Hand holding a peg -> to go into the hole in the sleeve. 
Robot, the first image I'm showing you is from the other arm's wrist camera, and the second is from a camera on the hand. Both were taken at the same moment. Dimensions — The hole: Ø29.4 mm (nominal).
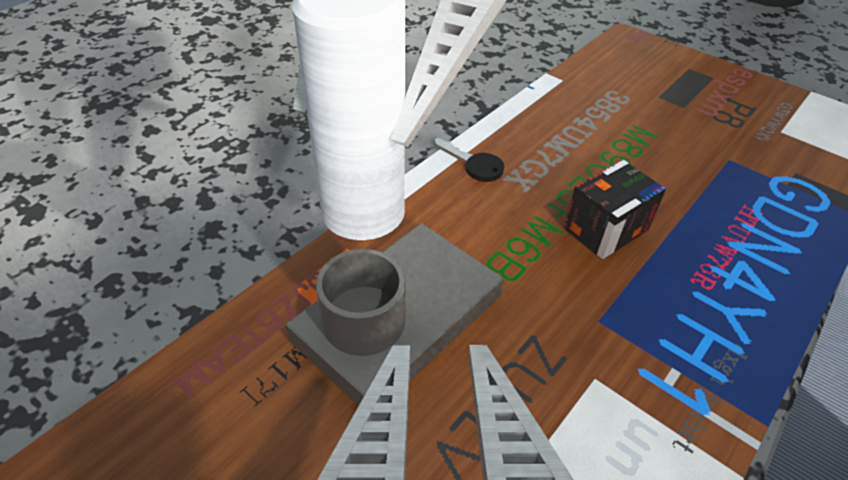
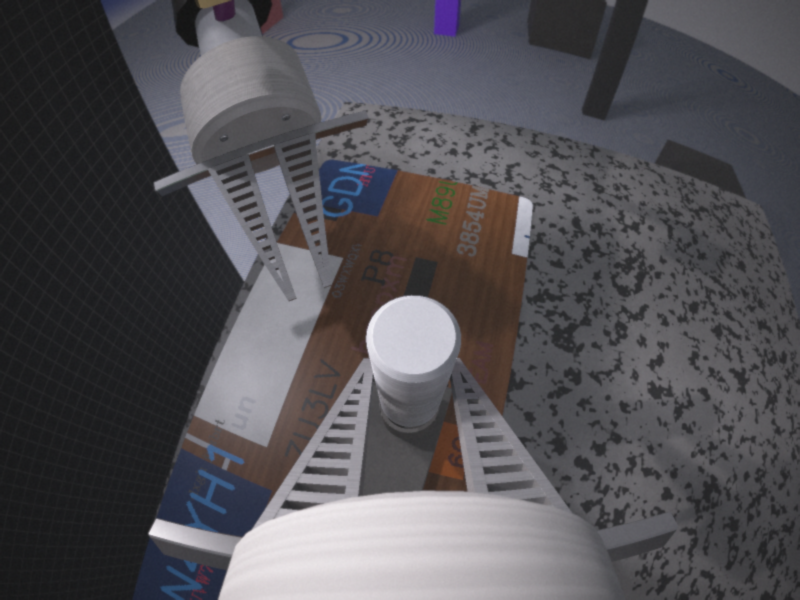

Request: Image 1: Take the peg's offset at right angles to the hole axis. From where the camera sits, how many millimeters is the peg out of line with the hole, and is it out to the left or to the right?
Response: 2.8 mm, to the right

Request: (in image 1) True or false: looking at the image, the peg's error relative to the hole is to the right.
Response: True

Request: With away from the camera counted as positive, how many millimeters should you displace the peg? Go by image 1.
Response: -4.2 mm
